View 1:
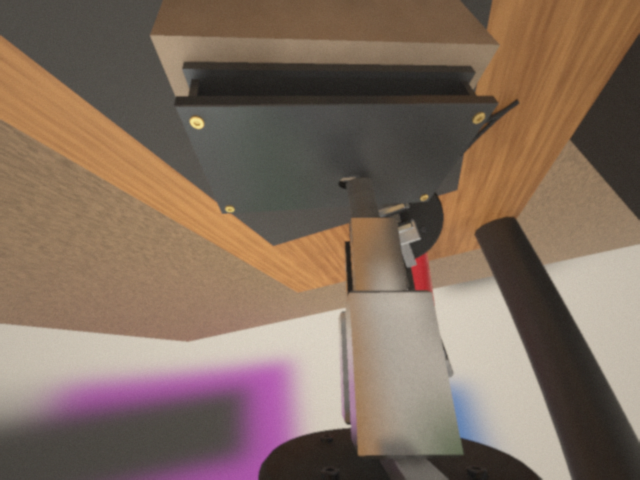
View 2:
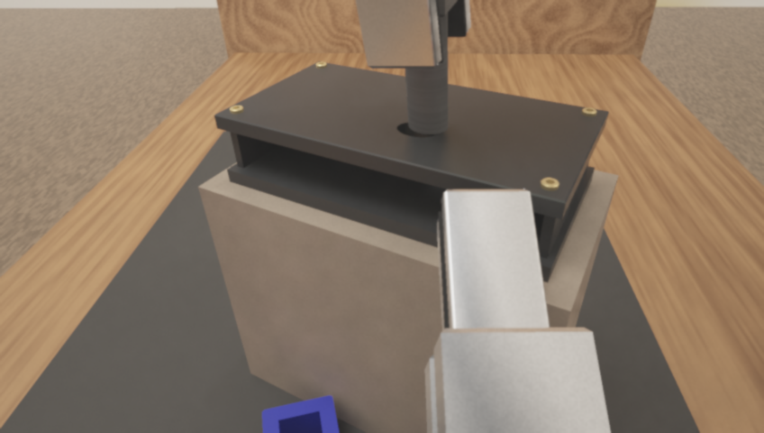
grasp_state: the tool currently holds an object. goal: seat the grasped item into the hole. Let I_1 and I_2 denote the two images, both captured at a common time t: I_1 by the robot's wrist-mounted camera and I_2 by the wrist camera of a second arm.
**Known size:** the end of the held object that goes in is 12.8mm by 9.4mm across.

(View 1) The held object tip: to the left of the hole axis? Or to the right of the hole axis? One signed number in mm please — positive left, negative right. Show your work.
Tip at (358, 181), hole at (351, 182)
Gap along the axis ≈ 0.7 mm
Pushed straight in, it lands at (358, 180)
Its miss has a component of 7.0 px right
Scale that way ≈ 2.05 px/mm
Offset = 7.0 / 2.05 = 3.4 mm
Answer: -3.4

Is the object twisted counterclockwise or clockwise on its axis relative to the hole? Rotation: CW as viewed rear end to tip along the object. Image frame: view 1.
counterclockwise

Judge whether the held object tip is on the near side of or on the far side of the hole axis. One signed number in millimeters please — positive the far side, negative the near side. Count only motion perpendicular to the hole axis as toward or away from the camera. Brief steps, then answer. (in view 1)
View 1: tip at (358, 181), hole at (351, 182)
View 2: tip at (428, 127), hole at (417, 129)
Let g be the gap along the axis, d the offset away from view 1's camera, and s the offset to the right in view 1
s ≈ 3.4 mm
In view 1 it looks 0.5 mm out along the axis: 0.78 g + 0.63 d - 0.01 s = 0.5
In view 2 it looks 0.5 mm out along the axis: 0.9 g - 0.43 d - 0.04 s = 0.5
Solving: g = 0.7 mm, d = 0.0 mm
Answer: 0.0

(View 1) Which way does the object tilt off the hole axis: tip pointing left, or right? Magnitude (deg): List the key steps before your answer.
Tip at (358, 181)
10 mm back along its center line: (362, 199)
If it were straight, that would be at (362, 197)
The difference has a component of 1.0 px left
At about 2.13 px/mm, that's 1.0 / 2.13 = 0.5 mm
Its rear end leans asin(0.5 / 10) = 3° that way, so its tip points right
Answer: right, 3°

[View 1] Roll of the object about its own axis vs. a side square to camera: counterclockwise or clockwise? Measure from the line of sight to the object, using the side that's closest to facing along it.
clockwise

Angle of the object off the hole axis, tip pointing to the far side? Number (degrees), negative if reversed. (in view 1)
-8

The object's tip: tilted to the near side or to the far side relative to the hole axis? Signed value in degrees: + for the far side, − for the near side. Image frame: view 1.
-8
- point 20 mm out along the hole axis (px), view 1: (359, 215)
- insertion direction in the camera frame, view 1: [-0.13, -0.87, 0.47]
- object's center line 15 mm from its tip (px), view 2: (426, 84)
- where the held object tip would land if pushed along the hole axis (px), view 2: (428, 129)
